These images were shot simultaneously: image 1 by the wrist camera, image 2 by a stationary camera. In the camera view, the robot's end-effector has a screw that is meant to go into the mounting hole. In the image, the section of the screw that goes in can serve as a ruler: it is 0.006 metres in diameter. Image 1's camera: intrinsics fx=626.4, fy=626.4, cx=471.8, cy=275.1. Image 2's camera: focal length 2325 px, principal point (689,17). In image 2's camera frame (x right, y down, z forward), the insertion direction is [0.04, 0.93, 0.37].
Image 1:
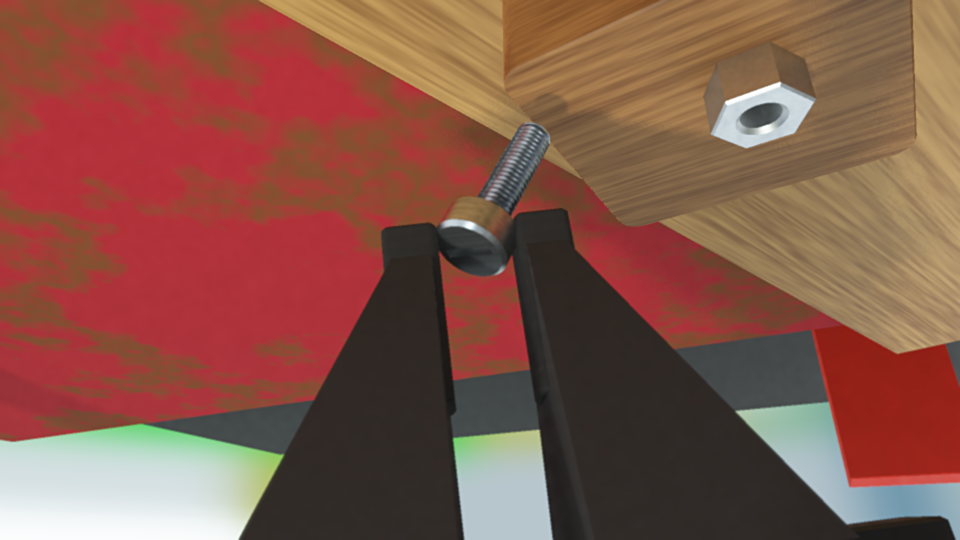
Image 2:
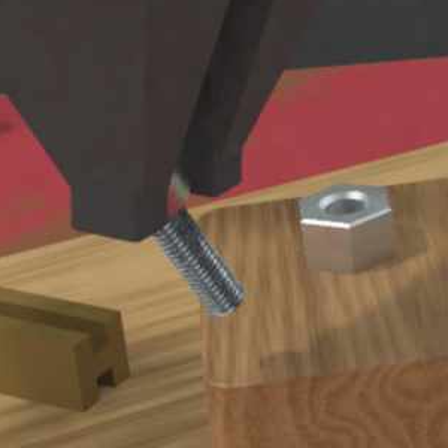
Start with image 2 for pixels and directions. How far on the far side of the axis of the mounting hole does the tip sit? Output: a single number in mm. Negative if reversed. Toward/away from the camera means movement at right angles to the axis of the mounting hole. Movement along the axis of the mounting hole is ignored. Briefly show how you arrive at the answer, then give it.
Image 2: tip at (227,301), mounting hole at (344,203)
Image 1: tip at (534,135), mounting hole at (761,119)
Let g be the gap along the axis, d the offset away from image 2's camera, and s the offset to the right in image 2
s ≈ -19.0 mm
In image 2 it looks -12.1 mm out along the axis: 0.9 g + 0.43 d + 0.01 s = -12.1
In image 1 it looks -33.3 mm across the axis (right is positive): 1.0 d + 0.06 s = -33.3
Solving: g = 2.1 mm, d = -32.2 mm
Final answer: -32.2

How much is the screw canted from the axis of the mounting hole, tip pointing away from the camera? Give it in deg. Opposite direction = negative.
14

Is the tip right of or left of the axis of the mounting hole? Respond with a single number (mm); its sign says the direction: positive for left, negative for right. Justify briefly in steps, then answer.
Tip at (227,301), mounting hole at (344,203)
Gap along the axis ≈ 2.2 mm
Pushed straight in, it lands at (229,315)
Its miss has a component of 127.2 px left
Scale that way ≈ 6.71 px/mm
Offset = 127.2 / 6.71 = 19.0 mm
Final answer: 19.0
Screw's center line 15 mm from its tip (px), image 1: (500,195)
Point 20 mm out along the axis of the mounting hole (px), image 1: (787,224)
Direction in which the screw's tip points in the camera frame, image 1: [0.40, -0.73, 0.55]
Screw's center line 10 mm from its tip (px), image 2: (194,256)
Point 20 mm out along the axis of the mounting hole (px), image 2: (331,87)
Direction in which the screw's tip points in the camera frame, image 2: [0.35, 0.71, 0.61]
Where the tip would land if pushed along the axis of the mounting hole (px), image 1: (533,125)
